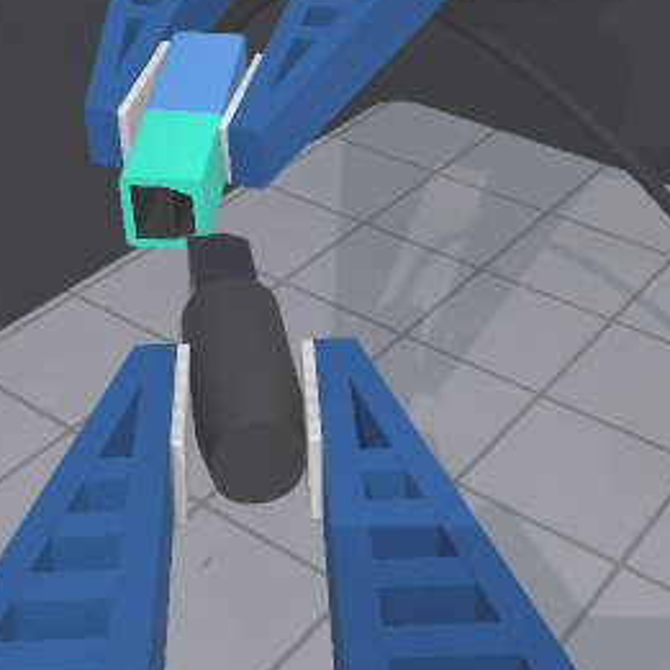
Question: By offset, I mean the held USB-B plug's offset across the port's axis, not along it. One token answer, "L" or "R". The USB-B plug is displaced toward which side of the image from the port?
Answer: R
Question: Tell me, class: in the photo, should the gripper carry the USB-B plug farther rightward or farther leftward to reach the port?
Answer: It should carry it farther leftward.
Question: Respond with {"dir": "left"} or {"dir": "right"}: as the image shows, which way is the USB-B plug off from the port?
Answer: {"dir": "right"}
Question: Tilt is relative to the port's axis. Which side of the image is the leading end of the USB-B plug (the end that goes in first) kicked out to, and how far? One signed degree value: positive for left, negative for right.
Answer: 14°
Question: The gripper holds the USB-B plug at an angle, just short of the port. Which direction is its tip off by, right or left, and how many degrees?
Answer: Left, 14 degrees
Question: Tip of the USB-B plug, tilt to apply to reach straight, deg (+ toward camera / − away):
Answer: 14°
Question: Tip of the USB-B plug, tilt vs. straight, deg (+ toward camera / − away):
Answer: -14°
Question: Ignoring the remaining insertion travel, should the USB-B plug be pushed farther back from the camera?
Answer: No.
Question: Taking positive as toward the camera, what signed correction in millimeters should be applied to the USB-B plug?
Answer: +1.3 mm
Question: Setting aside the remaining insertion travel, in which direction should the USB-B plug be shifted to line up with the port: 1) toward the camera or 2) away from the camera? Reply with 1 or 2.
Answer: 1
